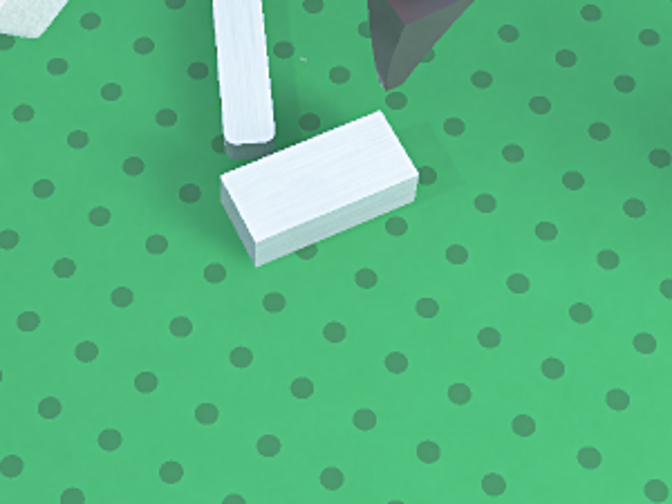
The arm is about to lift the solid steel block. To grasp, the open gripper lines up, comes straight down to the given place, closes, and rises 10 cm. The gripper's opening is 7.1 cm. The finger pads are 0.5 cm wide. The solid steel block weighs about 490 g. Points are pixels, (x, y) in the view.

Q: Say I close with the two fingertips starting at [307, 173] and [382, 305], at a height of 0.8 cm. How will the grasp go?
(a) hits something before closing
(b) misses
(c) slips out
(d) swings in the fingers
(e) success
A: a
